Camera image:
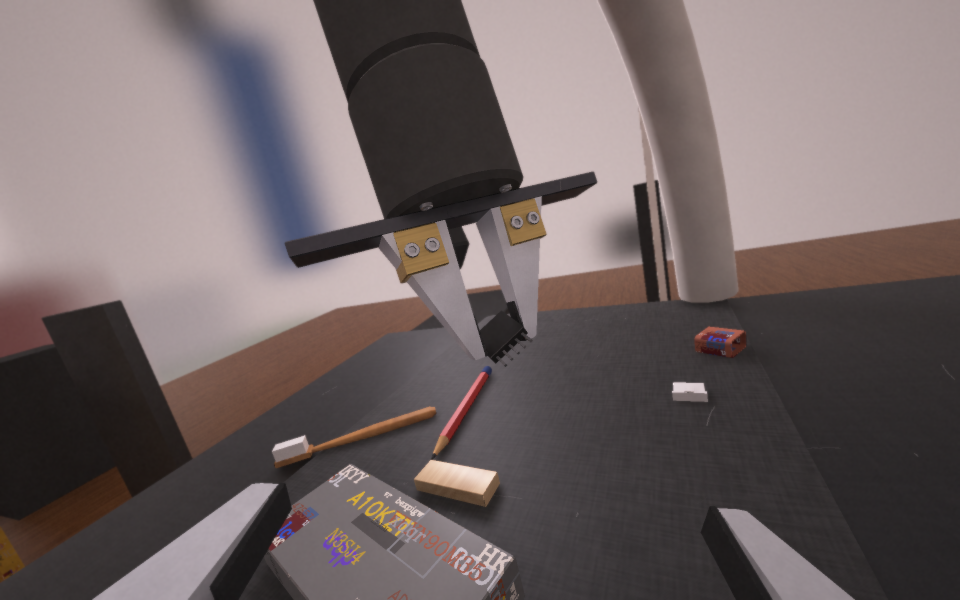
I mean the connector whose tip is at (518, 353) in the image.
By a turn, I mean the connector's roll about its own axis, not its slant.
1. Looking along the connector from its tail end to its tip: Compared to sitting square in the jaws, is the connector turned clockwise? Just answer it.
Yes

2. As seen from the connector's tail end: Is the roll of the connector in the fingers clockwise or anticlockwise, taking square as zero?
Clockwise
